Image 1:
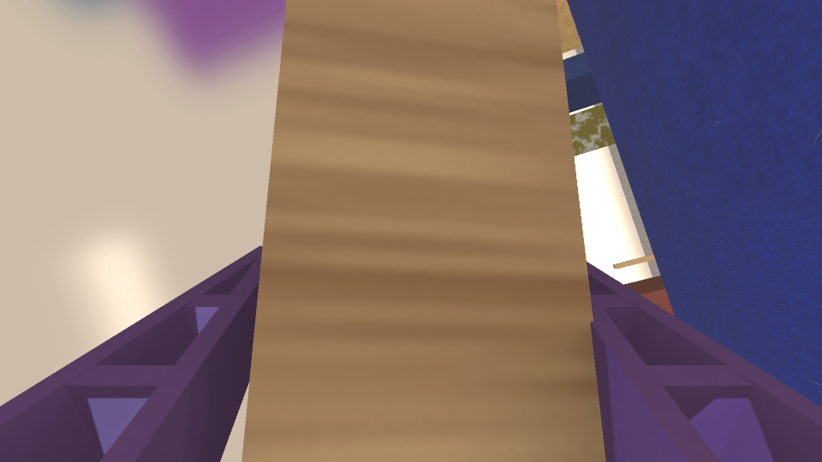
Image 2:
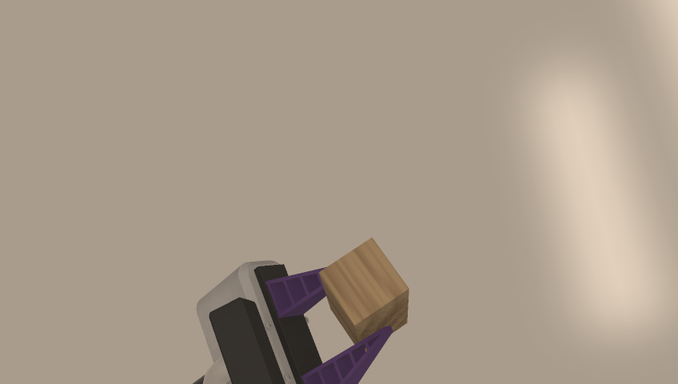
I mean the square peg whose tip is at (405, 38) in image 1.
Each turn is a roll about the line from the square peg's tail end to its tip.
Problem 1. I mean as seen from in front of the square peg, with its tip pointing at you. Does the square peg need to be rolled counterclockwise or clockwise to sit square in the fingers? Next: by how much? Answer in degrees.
Clockwise, 12°
